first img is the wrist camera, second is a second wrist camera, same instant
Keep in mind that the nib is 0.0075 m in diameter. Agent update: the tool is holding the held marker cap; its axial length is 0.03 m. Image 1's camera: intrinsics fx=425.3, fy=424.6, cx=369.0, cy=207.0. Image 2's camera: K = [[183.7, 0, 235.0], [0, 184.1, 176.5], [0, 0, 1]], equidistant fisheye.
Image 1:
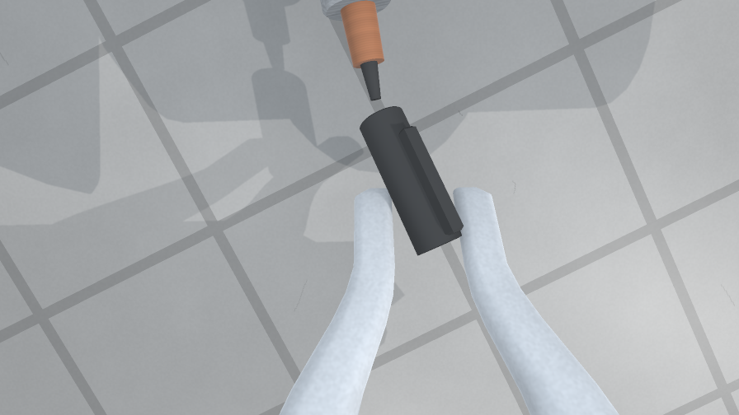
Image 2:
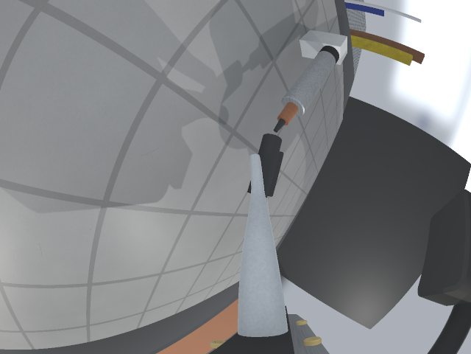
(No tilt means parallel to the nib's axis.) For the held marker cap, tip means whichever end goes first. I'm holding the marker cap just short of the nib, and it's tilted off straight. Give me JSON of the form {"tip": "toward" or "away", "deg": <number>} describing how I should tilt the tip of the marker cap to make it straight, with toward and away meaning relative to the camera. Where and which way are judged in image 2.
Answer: {"tip": "away", "deg": 3.2}
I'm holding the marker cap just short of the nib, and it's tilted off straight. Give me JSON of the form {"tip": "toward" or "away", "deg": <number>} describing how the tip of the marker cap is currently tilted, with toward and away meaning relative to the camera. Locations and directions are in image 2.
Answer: {"tip": "toward", "deg": 3.2}
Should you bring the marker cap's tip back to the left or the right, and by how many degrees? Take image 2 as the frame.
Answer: The right, 19.7°
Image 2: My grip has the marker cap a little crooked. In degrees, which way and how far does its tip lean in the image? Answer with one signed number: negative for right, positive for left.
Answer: 19.7°
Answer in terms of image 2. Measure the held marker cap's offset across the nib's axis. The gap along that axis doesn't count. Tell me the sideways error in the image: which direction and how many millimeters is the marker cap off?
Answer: Right, 0.8 mm
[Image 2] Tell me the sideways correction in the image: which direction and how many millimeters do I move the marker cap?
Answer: Left, 0.8 mm
